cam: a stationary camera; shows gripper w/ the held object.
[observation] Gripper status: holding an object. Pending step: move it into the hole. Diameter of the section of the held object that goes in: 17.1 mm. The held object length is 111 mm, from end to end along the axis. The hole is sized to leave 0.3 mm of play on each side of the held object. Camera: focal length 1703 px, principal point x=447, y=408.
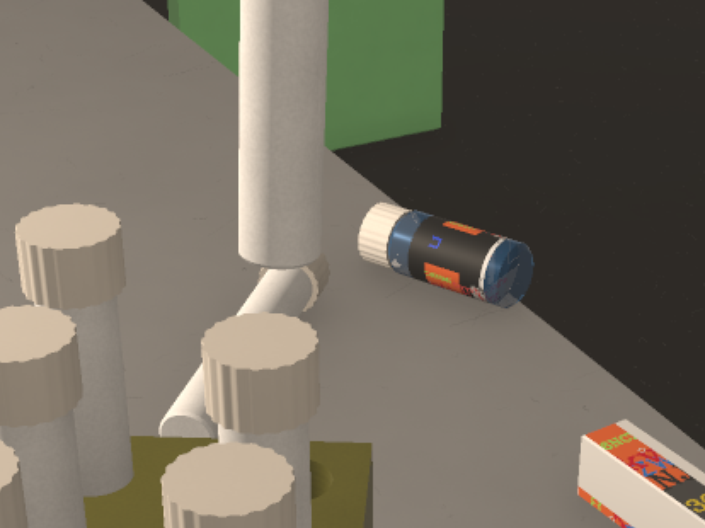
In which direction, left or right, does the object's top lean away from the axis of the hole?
Right
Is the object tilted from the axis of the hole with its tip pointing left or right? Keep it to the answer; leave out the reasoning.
Left
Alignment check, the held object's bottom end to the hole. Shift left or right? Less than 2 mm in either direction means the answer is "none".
none
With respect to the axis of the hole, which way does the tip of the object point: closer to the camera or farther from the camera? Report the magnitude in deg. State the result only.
5° closer
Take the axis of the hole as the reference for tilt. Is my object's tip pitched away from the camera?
No.
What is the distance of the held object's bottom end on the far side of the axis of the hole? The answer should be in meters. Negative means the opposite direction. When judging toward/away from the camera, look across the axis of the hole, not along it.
0.002
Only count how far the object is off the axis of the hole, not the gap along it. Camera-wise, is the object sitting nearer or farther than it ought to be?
farther
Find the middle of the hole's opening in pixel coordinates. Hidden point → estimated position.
x=293, y=479
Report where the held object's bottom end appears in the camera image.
x=279, y=255
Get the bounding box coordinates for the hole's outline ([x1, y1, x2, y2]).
[253, 458, 332, 502]
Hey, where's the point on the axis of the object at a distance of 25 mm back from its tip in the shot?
x=281, y=139
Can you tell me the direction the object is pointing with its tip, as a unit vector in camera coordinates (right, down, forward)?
[-0.06, 0.89, 0.46]
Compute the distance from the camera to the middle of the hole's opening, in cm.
38.3 cm
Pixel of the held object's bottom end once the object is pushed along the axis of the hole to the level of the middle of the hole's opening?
x=287, y=476
